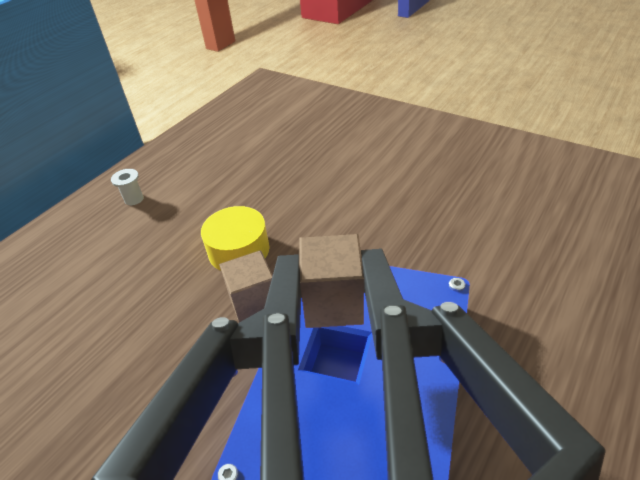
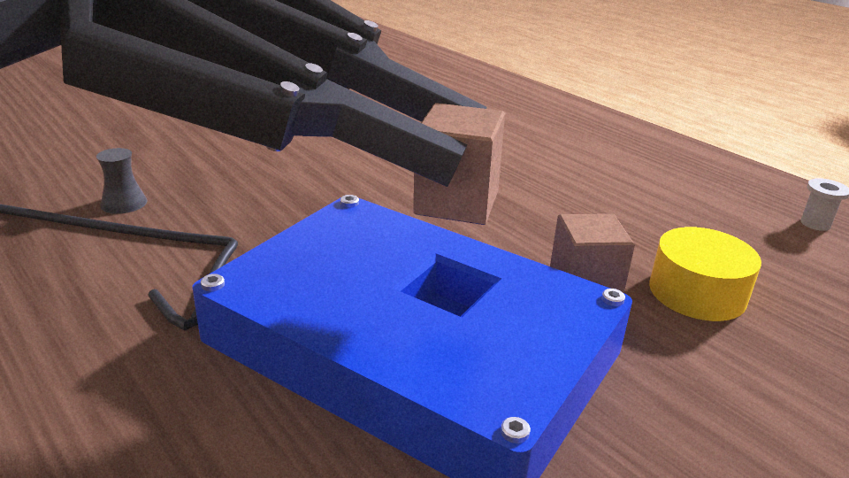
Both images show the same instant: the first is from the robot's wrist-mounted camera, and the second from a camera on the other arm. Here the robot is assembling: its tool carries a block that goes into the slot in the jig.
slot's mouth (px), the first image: (336, 350)
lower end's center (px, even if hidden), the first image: (333, 304)
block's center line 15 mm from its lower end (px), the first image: (331, 278)
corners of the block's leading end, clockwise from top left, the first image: (306, 286), (356, 283), (361, 324), (307, 327)
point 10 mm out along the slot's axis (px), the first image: (334, 336)
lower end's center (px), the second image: (457, 203)
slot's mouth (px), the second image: (447, 283)
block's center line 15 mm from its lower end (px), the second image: (459, 157)
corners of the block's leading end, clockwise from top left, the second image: (432, 184), (495, 193), (483, 225), (416, 214)
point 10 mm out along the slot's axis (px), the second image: (449, 256)
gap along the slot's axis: 29 mm
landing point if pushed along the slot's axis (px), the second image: (451, 284)
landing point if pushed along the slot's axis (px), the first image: (337, 348)

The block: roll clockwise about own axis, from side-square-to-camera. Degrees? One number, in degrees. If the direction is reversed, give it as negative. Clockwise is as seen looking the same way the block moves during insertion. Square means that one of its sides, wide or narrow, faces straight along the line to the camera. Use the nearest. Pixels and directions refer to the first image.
-1

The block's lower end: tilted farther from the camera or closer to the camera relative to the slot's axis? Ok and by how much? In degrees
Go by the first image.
1° farther

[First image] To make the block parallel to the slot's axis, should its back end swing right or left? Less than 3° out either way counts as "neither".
neither

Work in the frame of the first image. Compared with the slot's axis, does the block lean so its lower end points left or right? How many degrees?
1° left

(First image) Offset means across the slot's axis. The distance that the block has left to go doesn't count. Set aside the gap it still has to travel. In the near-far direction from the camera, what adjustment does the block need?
Move it nearer the camera.

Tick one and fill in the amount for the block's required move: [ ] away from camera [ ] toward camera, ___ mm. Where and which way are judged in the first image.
Toward camera, 1 mm

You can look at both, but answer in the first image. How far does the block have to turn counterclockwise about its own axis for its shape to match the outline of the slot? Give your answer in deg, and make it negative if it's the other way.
-19

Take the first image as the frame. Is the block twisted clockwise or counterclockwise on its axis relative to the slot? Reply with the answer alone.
counterclockwise

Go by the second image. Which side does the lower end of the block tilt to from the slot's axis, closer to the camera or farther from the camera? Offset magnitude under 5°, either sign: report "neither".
neither

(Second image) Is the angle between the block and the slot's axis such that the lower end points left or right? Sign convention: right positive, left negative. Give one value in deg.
+1

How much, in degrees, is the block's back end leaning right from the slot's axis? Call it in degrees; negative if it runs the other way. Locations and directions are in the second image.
-1
